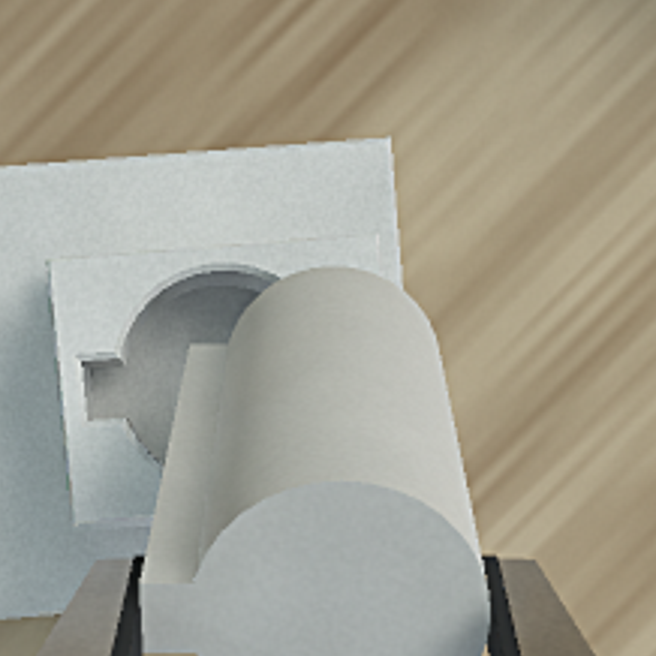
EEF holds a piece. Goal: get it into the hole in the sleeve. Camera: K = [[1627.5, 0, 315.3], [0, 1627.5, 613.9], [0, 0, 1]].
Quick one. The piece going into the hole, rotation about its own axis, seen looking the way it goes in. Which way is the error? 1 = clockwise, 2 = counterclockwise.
1
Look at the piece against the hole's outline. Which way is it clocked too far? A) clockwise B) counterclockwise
A
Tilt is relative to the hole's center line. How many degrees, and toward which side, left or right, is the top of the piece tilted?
4 degrees, left
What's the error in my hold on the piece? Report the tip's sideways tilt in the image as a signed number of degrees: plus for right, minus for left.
4°
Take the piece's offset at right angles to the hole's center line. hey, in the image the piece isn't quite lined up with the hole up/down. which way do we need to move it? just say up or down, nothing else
down
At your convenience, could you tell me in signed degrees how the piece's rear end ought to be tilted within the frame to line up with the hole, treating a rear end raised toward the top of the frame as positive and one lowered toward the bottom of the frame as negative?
+23°
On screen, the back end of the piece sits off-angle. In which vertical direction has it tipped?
Down
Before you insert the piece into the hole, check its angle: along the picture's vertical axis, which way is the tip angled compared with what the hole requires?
Up
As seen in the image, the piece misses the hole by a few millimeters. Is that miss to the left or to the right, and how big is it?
To the right, 15.8 mm
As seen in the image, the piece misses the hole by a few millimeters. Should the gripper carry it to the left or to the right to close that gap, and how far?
To the left, 15.8 mm
